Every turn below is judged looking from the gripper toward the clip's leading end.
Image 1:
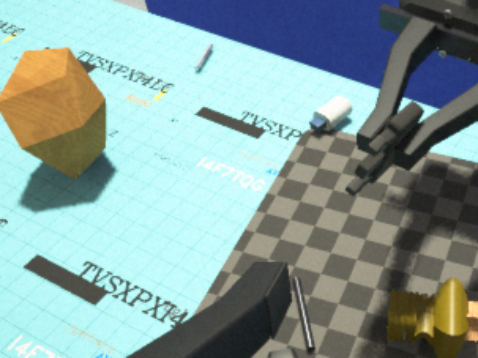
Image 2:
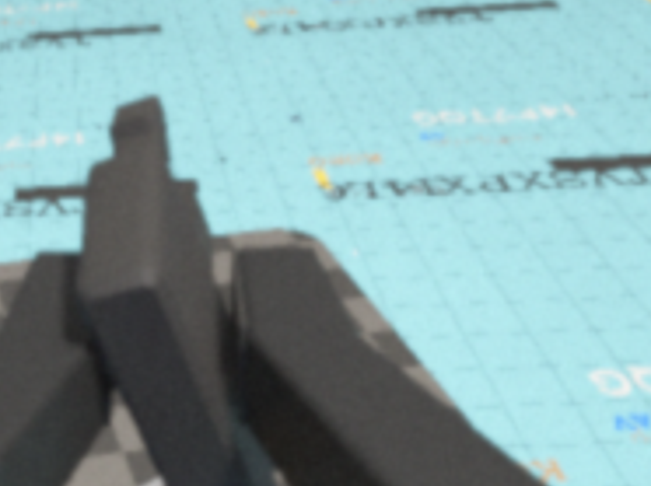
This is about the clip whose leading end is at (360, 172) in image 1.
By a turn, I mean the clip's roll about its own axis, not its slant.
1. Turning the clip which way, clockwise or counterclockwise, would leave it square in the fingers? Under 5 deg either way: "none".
Clockwise
